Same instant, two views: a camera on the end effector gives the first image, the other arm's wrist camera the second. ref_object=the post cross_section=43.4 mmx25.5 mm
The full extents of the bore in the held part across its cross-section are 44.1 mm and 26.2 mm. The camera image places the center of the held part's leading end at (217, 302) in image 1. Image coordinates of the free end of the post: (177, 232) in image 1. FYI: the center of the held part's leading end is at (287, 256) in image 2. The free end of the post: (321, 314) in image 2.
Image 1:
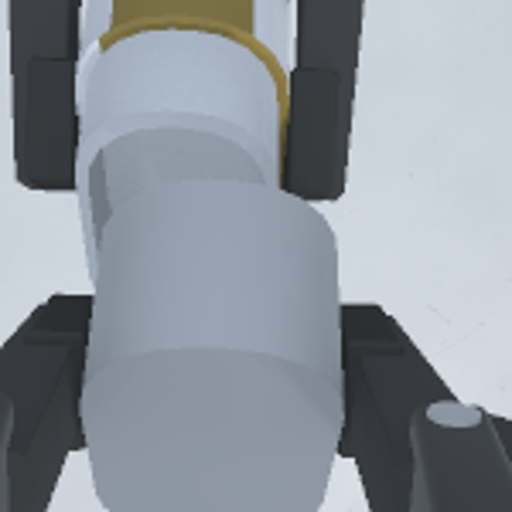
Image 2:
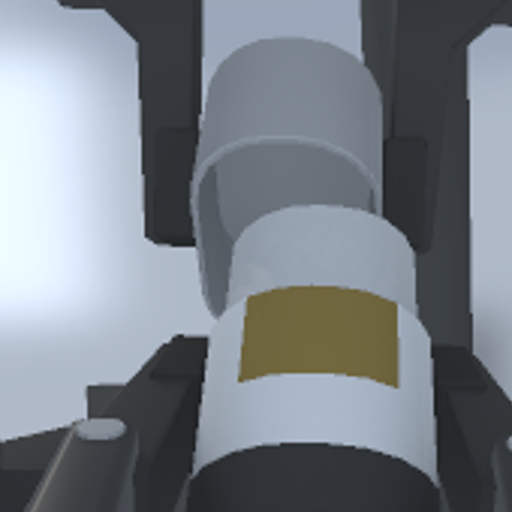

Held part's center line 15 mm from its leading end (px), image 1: (213, 402)
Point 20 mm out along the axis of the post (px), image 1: (169, 356)
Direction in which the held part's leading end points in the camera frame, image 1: [0.02, -0.83, 0.56]
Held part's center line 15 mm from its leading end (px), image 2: (292, 189)
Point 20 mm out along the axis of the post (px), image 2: (325, 218)
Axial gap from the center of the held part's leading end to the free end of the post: 11.4 mm
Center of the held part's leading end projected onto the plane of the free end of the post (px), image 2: (283, 312)
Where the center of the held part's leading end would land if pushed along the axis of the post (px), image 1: (220, 234)
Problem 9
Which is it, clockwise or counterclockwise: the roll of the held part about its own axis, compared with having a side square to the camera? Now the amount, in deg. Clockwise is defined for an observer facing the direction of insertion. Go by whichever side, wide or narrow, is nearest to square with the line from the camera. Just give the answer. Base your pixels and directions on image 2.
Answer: 4° clockwise
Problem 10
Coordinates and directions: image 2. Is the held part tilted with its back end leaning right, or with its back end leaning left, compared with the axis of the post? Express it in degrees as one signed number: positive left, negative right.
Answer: 0
